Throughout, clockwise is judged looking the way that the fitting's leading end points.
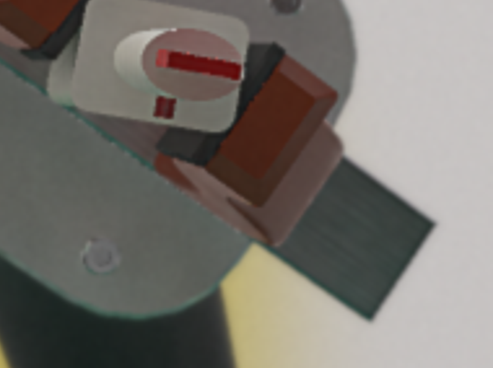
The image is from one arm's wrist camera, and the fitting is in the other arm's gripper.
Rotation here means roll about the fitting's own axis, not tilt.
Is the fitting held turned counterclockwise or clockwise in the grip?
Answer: clockwise
